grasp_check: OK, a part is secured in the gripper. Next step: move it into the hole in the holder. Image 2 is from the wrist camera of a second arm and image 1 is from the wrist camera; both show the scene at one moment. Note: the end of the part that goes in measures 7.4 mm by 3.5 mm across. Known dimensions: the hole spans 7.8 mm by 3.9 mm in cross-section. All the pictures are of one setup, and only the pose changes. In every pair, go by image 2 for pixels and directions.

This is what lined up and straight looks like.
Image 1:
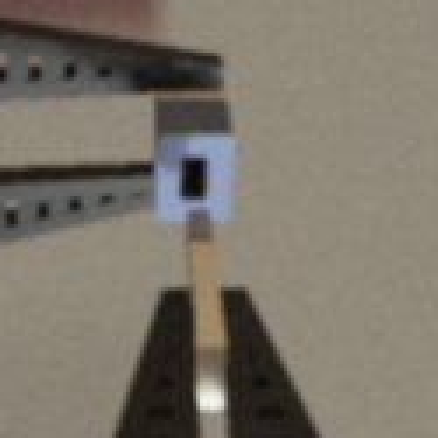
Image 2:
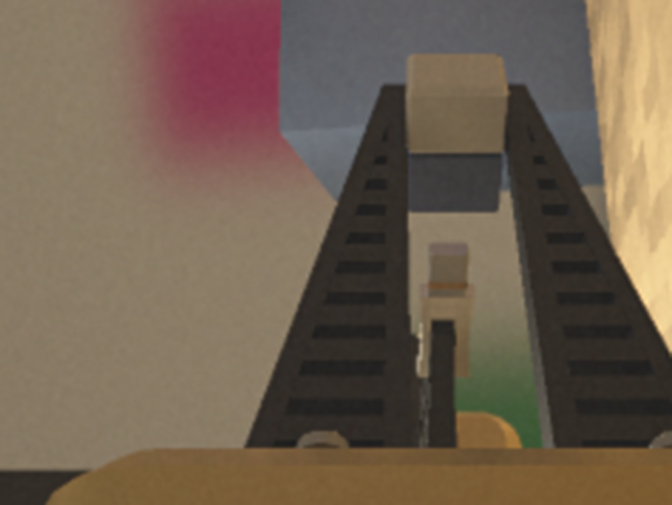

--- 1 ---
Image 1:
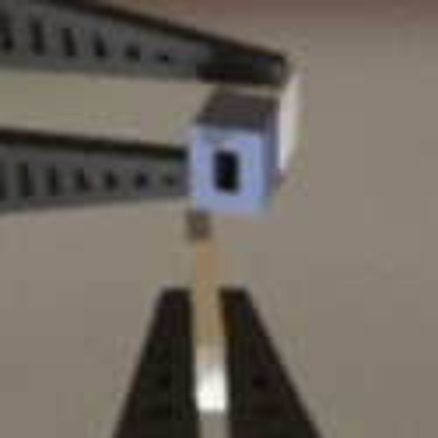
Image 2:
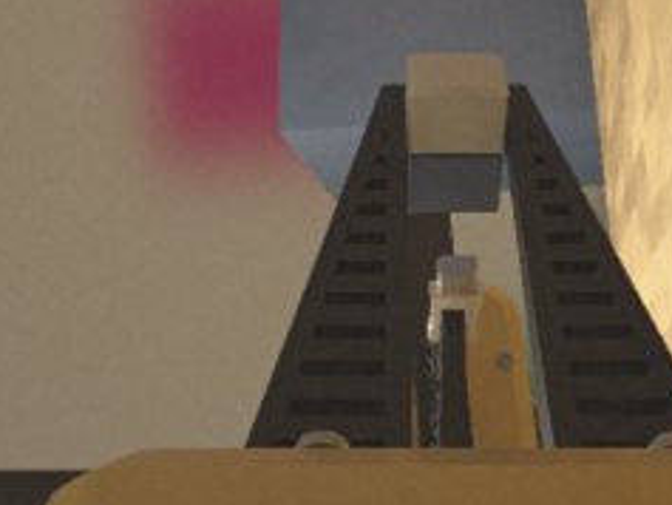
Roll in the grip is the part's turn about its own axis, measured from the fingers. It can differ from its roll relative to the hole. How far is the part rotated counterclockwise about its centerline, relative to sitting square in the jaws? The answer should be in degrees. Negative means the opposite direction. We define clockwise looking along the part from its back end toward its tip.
2
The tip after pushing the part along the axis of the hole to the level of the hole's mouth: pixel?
[462, 186]
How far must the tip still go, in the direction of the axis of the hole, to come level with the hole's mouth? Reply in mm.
19 mm
